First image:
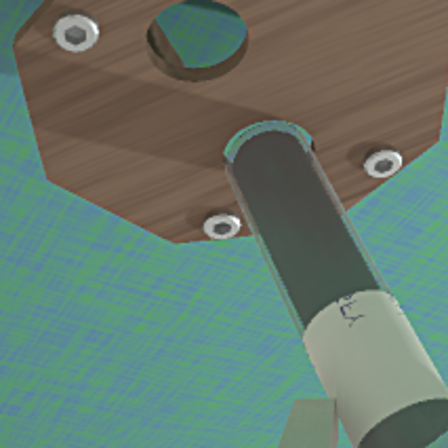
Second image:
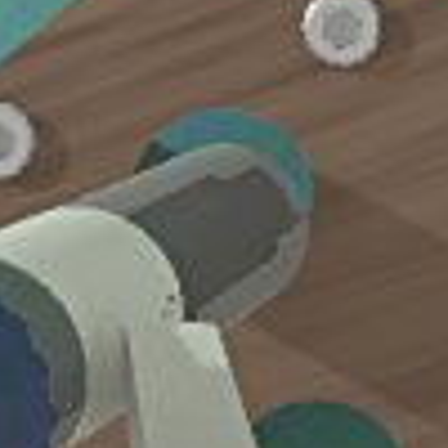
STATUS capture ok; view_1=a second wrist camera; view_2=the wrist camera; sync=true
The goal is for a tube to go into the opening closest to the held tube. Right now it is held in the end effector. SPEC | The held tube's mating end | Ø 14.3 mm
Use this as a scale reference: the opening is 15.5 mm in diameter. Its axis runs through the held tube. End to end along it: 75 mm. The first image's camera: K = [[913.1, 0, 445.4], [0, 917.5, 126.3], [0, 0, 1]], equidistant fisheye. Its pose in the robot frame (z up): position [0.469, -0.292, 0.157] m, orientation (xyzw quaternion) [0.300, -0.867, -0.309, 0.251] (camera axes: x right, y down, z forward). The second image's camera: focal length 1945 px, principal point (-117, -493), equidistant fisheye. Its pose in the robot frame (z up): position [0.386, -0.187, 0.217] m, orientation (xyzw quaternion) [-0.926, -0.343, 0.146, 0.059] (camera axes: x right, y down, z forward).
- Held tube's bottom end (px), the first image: (264, 153)
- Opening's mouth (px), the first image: (269, 154)
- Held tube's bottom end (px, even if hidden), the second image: (229, 224)
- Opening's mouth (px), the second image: (220, 196)
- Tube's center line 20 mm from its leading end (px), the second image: (157, 267)
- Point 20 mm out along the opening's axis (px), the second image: (204, 233)
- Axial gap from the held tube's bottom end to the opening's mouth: 1.5 mm
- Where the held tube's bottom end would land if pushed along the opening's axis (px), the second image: (230, 222)
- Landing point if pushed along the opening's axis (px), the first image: (263, 146)
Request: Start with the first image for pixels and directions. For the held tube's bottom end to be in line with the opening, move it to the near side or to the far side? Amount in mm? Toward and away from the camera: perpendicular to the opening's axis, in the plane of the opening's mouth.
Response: 2.2 mm to the far side
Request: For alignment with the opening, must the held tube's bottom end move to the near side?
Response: No
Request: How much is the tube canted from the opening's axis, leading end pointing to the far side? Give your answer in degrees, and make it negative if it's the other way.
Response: 1
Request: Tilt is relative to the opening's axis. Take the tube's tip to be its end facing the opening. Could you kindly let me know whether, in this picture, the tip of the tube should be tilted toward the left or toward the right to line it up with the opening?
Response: The tip should be tilted toward the right.
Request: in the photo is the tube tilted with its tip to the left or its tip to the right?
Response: left
